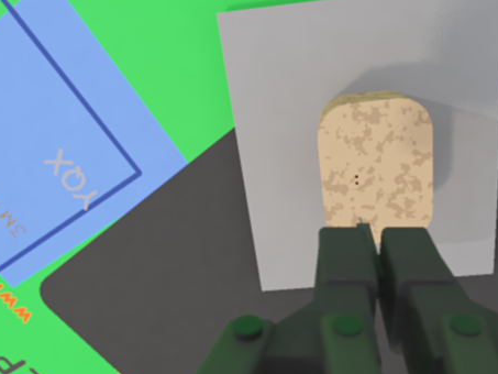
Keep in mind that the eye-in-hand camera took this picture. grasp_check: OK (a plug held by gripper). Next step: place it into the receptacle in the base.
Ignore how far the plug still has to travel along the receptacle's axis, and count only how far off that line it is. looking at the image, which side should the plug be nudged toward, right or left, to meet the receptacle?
right
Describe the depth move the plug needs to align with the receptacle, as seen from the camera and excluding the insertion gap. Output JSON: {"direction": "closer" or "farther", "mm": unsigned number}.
{"direction": "farther", "mm": 0.7}
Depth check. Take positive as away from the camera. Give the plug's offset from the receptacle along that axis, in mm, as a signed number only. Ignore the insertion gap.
-0.7
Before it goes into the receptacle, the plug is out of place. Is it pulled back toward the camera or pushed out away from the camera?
Pulled back
